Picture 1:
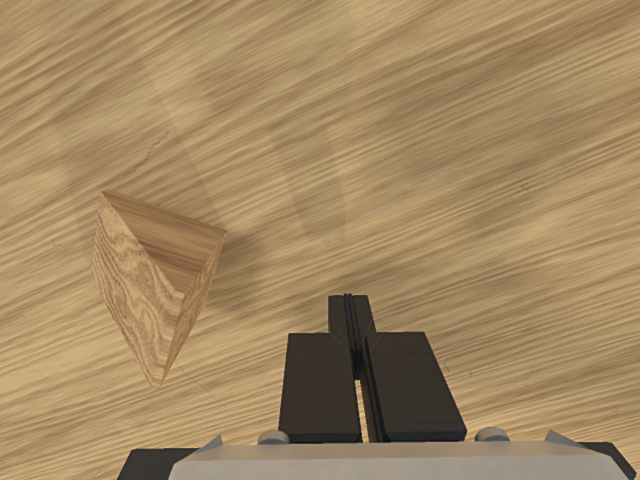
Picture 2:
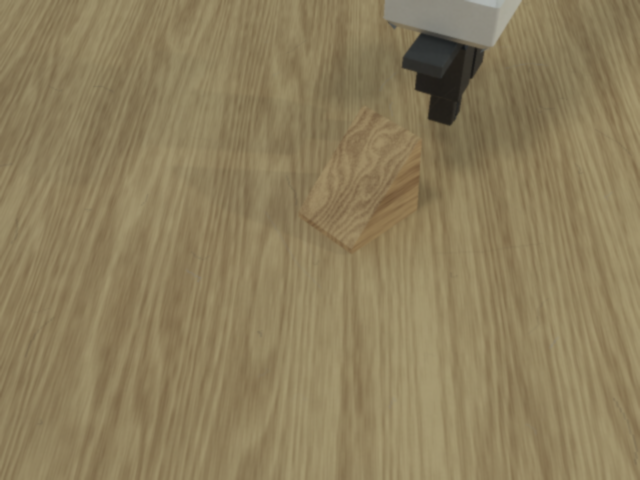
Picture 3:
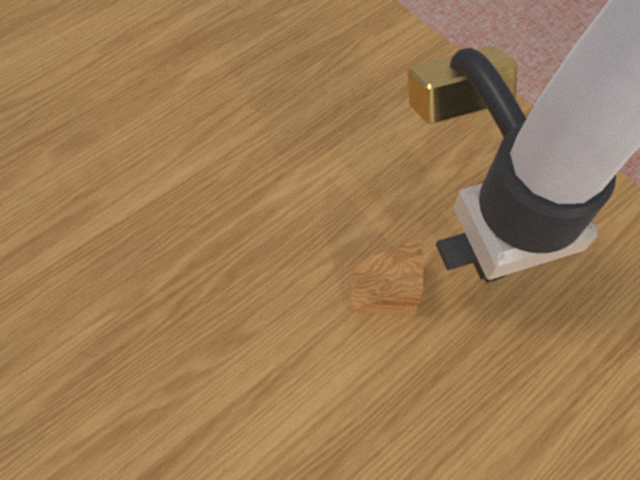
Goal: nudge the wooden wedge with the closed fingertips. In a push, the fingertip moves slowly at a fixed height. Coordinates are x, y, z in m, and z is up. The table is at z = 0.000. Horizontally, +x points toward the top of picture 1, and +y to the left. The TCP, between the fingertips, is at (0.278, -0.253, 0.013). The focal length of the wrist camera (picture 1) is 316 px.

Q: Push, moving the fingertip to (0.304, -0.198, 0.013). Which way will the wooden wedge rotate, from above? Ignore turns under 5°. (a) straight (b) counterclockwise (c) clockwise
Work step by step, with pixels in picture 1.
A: The push goes from (347, 307) to (167, 236).
In picture 1, it goes mostly left.
The center of mass is at (158, 276).
The push's line passes above the center of mass.
Pushing left, above the center of mass, turns it counterclockwise.
Answer: b

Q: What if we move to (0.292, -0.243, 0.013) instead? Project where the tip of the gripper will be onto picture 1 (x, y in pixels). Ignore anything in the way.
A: (317, 270)

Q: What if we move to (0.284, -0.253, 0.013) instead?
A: (347, 290)
